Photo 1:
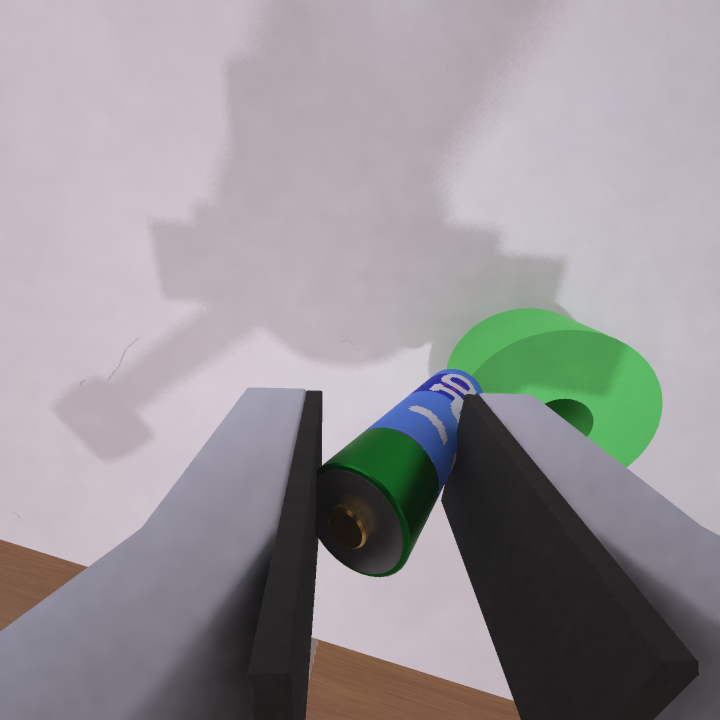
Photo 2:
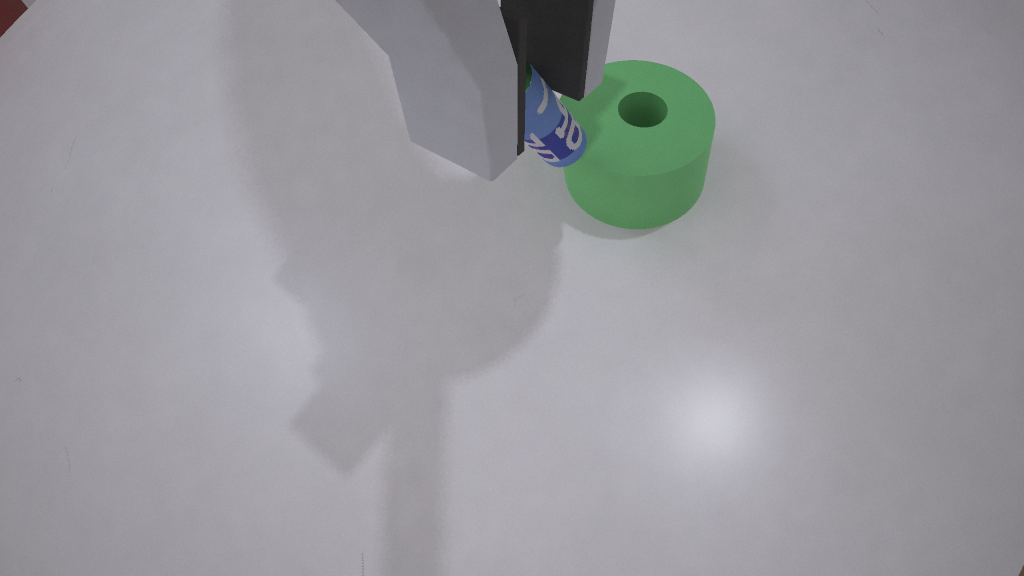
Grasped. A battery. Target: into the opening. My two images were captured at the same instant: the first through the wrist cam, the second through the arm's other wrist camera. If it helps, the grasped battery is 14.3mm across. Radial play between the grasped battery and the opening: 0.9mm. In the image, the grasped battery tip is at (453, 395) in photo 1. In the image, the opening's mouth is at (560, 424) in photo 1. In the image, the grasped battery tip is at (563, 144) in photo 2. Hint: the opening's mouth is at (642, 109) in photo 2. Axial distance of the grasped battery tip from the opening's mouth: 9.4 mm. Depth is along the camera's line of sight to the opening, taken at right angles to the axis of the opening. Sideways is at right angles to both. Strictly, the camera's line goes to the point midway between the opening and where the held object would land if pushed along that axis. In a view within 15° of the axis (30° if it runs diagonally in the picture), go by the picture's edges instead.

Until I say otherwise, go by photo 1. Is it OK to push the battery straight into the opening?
No. Swing the battery's back end 13° right and 17° farther from the camera, pivoting on its tip. Shift the battery 19 mm right and 27 mm farther from the camera. Then slide it straight in.
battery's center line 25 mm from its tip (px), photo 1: (421, 435)
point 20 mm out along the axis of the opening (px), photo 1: (602, 473)
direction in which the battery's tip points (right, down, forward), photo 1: [0.51, -0.20, 0.84]
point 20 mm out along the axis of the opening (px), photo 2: (643, 62)
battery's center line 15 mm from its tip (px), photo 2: (543, 122)
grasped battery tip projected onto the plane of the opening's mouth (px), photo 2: (566, 164)
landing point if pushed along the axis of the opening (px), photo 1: (449, 381)
